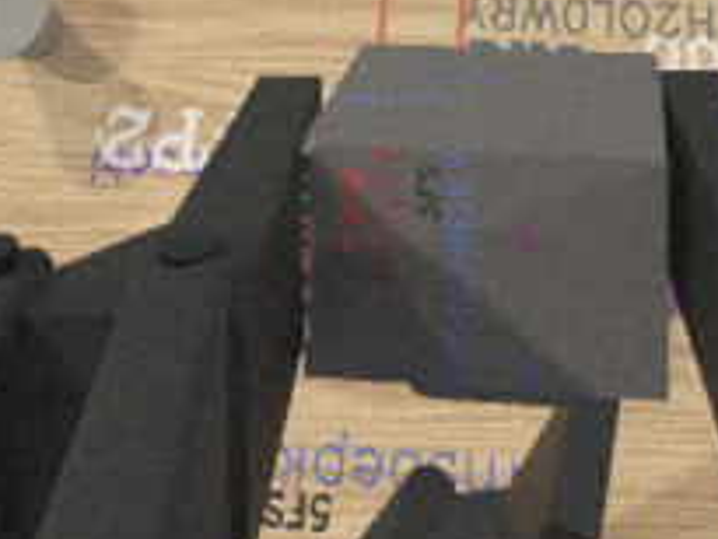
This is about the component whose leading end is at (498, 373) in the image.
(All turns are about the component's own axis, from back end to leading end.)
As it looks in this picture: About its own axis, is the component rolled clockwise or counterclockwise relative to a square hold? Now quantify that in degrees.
Clockwise, 8 deg
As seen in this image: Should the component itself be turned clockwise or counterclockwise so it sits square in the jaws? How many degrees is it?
Counterclockwise, 8 deg
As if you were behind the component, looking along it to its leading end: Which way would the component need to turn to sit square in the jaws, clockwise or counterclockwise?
Counterclockwise
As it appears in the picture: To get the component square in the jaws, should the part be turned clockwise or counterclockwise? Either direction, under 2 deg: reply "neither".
Counterclockwise
